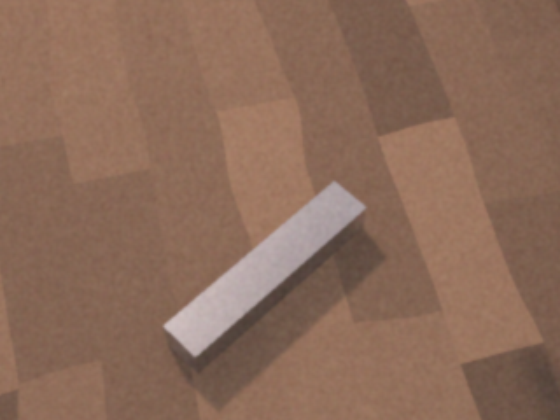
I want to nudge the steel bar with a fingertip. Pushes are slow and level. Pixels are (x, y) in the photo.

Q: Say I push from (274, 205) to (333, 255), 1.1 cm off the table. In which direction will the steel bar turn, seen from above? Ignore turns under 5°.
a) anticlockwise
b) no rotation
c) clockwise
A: c
